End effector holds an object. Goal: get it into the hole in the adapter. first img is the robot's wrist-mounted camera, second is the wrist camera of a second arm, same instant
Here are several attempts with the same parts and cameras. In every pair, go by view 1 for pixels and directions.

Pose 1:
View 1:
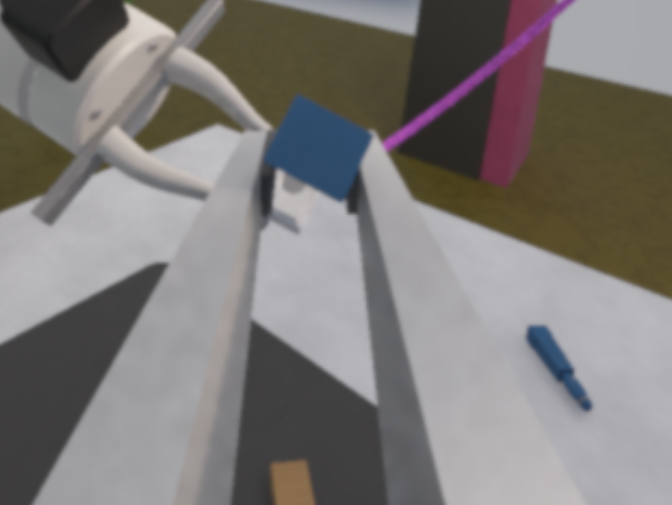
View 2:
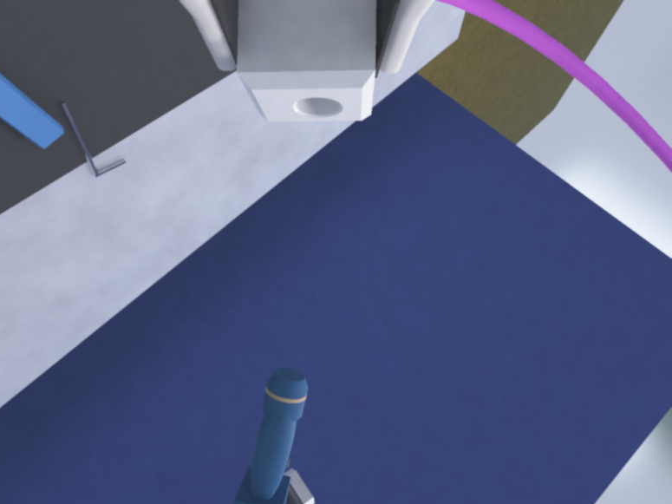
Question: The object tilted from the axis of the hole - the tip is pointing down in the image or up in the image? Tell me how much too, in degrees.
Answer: Up, 16°
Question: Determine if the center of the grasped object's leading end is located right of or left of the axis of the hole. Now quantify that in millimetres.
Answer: Right, 4.2 mm
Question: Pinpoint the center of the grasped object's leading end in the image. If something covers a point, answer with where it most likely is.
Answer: x=303, y=160
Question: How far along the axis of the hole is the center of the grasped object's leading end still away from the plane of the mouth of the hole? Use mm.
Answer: 52.8 mm

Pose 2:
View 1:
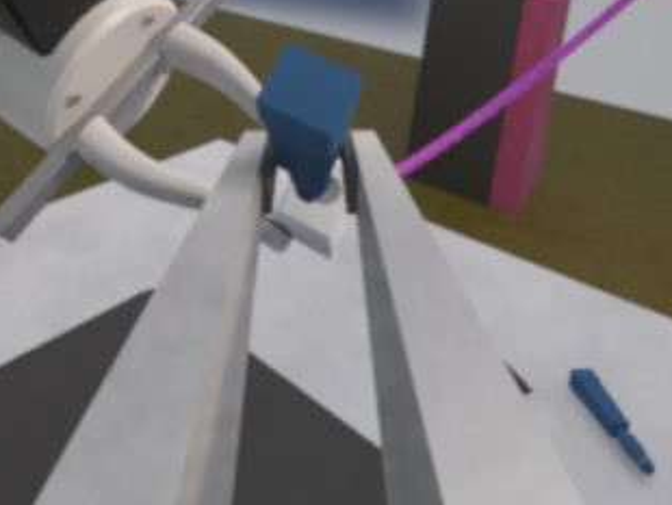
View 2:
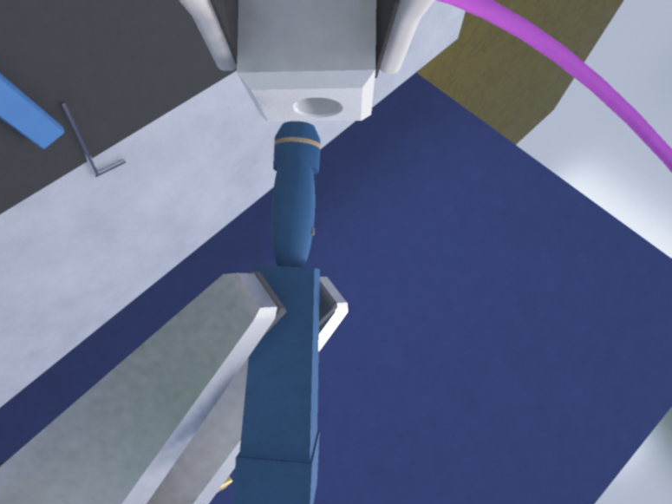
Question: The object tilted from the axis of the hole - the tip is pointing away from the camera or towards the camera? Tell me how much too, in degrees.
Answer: Away, 2°
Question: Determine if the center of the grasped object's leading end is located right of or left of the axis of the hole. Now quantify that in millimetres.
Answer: Left, 4.3 mm
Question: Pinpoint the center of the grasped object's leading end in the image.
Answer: x=309, y=189
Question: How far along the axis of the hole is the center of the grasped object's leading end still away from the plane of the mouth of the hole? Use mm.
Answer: 4.8 mm

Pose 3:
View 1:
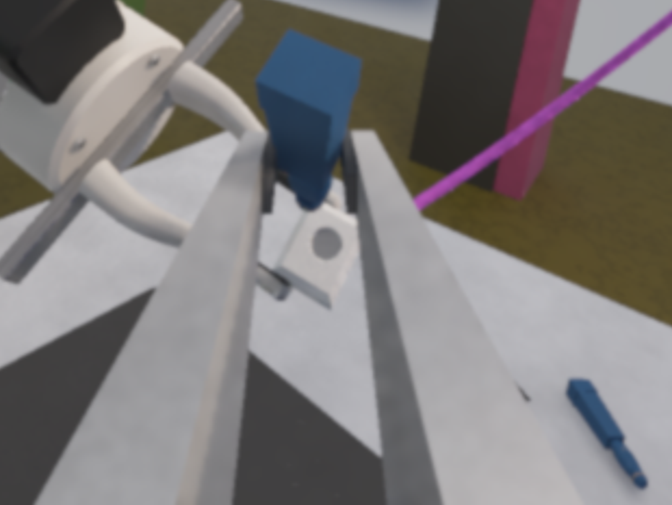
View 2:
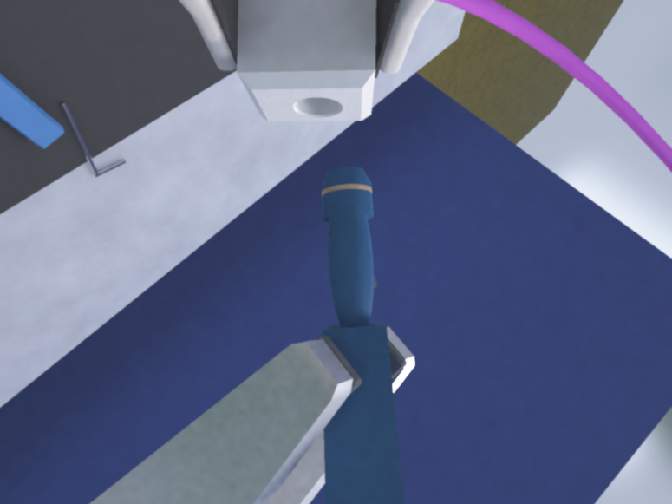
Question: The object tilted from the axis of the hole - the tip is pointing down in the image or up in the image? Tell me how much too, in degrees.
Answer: Down, 5°
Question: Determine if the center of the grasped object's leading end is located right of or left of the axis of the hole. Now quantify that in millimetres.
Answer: Left, 4.6 mm
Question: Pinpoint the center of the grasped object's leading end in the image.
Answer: x=310, y=199
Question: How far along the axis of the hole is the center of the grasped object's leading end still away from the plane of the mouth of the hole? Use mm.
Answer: 14.7 mm

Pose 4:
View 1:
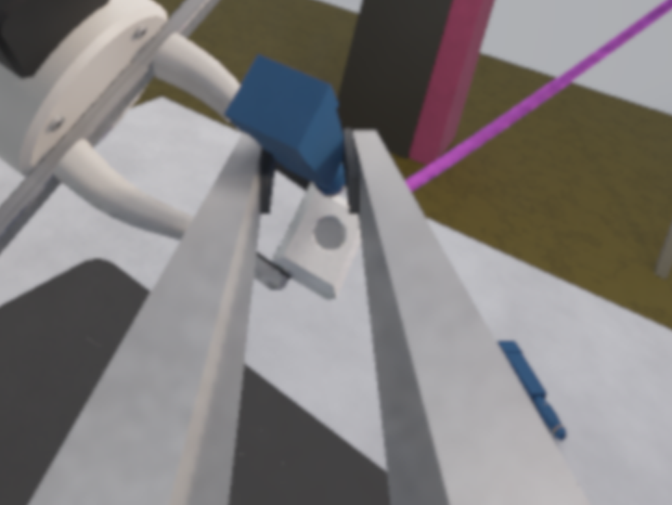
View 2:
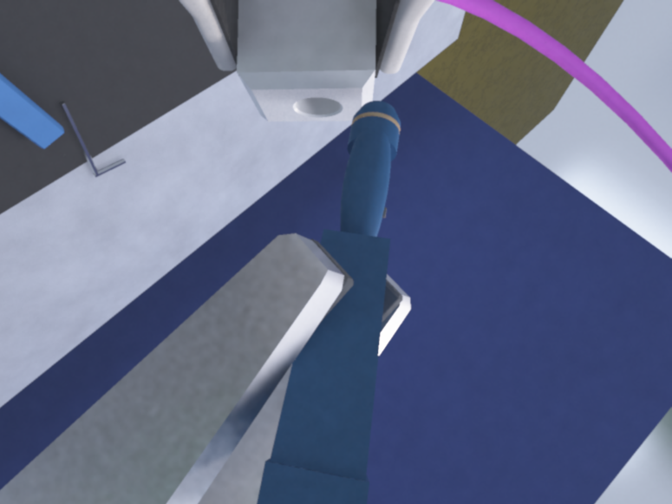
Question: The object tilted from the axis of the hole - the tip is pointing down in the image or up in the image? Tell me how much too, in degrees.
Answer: 0°
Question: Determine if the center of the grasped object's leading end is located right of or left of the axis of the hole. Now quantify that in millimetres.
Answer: Right, 0.4 mm
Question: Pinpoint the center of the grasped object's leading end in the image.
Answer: x=332, y=183
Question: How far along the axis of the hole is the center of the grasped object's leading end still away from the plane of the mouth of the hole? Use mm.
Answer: 3.2 mm

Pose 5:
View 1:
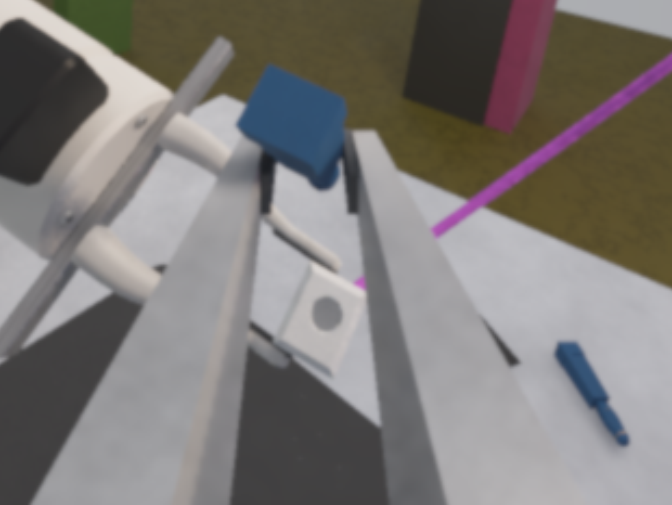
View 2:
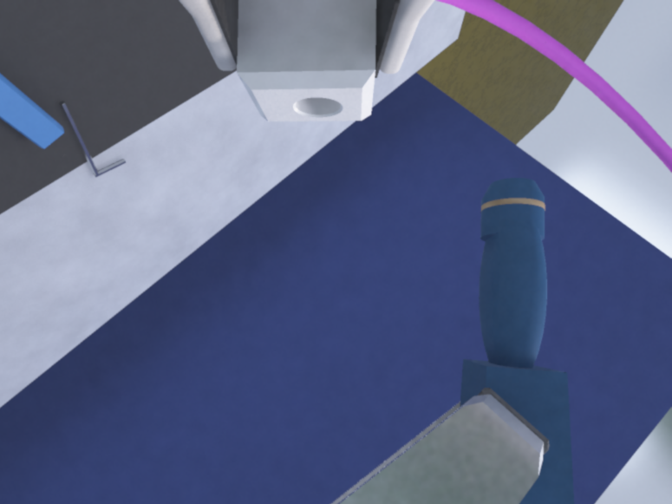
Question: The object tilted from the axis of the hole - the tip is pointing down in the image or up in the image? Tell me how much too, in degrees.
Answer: 0°
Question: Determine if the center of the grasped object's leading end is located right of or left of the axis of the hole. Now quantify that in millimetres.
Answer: Left, 0.8 mm
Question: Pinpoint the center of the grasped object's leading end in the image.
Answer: x=323, y=177
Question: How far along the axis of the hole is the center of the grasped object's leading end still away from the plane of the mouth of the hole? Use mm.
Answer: 18.8 mm

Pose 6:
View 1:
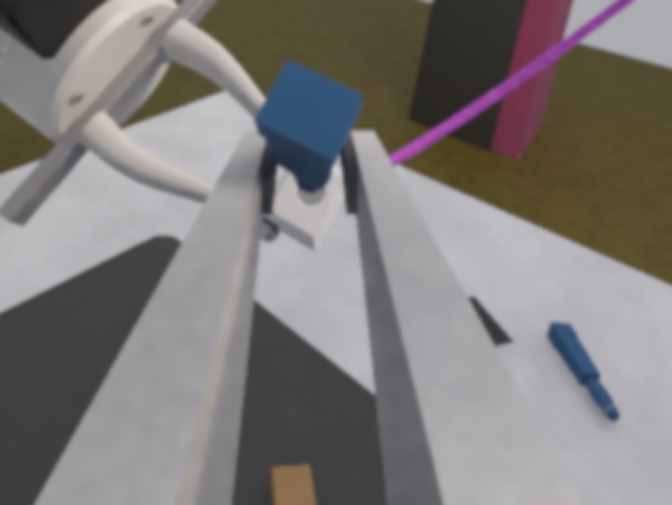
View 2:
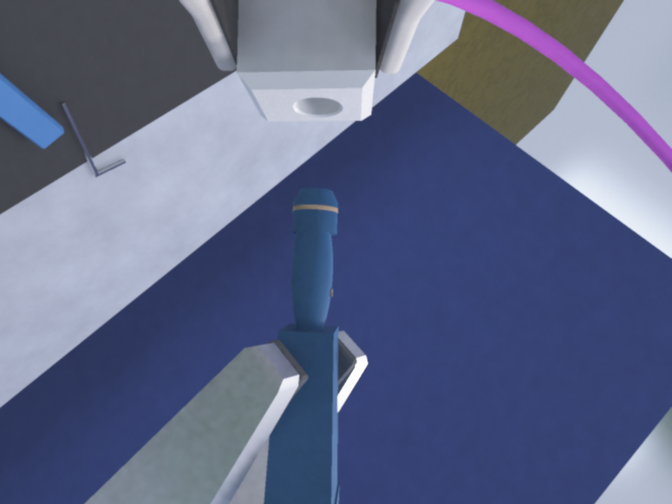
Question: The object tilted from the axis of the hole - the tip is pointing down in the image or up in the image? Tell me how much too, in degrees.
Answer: Up, 2°
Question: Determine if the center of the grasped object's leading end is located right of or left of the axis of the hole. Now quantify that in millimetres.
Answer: Left, 0.1 mm
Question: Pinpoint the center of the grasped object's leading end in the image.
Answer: x=310, y=179
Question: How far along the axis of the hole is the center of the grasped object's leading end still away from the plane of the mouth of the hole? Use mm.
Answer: 16.3 mm
